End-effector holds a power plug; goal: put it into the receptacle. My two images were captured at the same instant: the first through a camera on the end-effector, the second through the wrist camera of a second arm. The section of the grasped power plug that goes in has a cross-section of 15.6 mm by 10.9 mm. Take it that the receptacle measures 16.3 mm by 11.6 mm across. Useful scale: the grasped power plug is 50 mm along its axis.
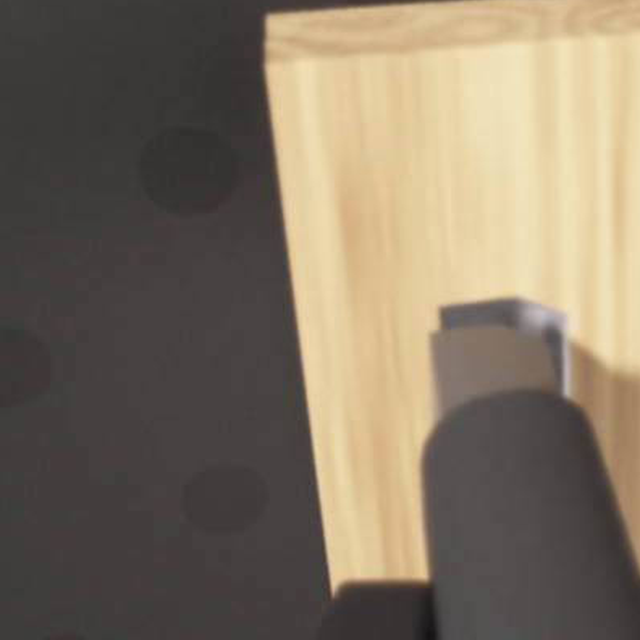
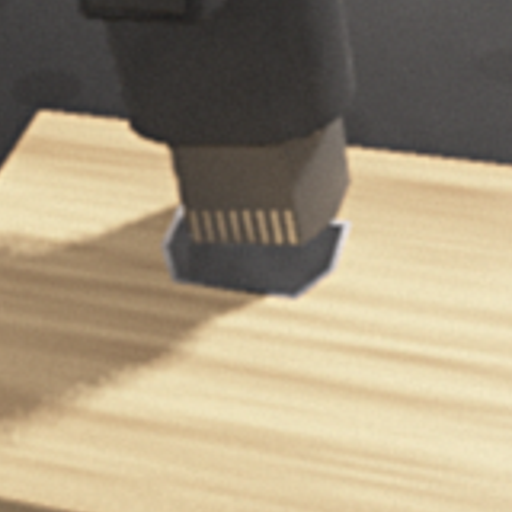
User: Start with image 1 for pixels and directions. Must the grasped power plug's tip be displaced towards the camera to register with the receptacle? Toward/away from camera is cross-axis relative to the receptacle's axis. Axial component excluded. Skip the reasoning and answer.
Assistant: no

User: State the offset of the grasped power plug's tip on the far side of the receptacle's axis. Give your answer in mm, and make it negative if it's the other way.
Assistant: -1.2

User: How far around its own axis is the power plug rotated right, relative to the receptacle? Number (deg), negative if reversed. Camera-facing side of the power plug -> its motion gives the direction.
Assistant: 1

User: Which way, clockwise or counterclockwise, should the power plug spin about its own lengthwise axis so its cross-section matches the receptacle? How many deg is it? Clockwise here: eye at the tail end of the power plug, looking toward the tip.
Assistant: counterclockwise, 1°

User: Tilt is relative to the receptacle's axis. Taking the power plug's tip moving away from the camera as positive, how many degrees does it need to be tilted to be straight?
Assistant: 8°

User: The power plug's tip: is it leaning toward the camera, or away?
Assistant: toward

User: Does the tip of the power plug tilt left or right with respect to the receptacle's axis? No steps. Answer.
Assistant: right

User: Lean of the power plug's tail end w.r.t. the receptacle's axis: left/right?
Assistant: left

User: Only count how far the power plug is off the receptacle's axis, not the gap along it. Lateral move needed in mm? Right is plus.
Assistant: 2.2 mm
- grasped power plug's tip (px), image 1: (487, 388)
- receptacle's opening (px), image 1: (507, 374)
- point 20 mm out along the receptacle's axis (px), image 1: (556, 503)
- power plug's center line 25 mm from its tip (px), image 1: (535, 610)
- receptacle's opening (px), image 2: (250, 250)
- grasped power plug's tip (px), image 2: (261, 213)
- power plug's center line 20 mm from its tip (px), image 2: (224, 29)
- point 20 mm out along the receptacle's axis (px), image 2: (243, 75)
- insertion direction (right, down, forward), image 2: [0.07, 0.80, 0.60]
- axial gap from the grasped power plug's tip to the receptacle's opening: 2.7 mm
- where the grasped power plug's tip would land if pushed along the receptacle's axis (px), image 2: (262, 235)
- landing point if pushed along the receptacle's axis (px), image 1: (482, 373)

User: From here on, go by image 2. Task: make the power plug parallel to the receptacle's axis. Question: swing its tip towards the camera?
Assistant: no

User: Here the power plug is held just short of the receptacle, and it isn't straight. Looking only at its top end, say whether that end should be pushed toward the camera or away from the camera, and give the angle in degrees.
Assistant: Toward the camera, 5°
